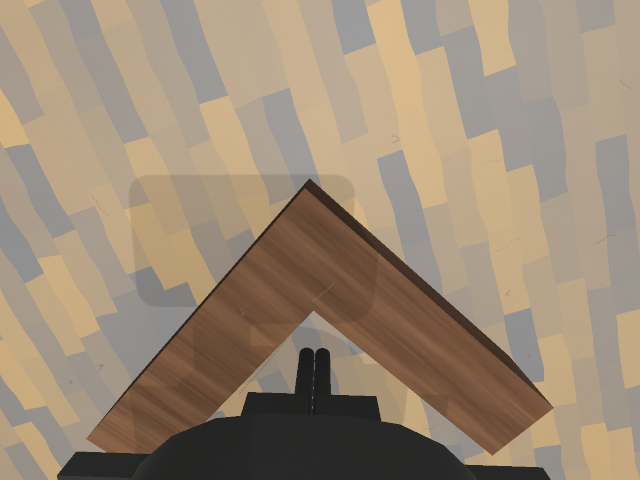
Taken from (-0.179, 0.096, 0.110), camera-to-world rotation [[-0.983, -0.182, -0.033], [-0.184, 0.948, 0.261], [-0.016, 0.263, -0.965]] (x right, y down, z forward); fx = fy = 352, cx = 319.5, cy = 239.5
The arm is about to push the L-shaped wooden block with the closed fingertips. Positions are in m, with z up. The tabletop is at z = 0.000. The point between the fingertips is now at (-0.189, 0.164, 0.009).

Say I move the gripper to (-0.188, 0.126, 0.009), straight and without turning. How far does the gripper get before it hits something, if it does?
About 0.016 m

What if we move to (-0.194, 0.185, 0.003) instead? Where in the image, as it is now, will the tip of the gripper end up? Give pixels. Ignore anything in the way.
(319, 402)

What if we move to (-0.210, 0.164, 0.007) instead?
(376, 367)
